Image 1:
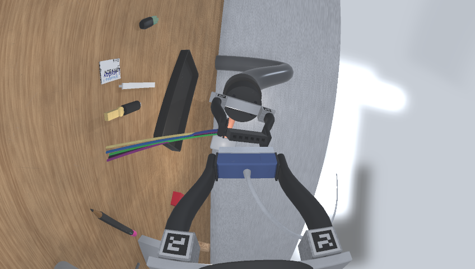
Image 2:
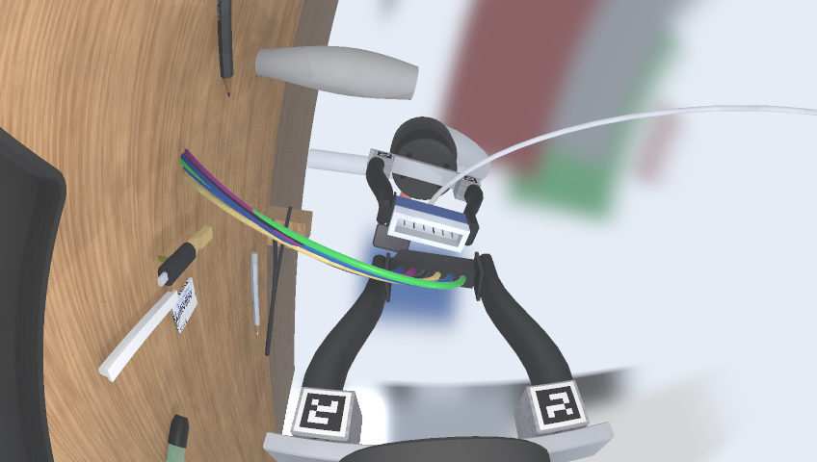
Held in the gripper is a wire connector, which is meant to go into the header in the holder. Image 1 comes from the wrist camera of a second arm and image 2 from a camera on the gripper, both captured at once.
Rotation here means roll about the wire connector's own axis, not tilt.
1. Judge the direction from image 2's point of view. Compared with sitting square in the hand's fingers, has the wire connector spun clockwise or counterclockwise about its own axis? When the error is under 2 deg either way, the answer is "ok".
Clockwise

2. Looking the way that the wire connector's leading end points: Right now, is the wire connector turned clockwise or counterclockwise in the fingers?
Clockwise

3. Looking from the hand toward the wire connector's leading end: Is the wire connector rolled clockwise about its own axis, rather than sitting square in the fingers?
Yes
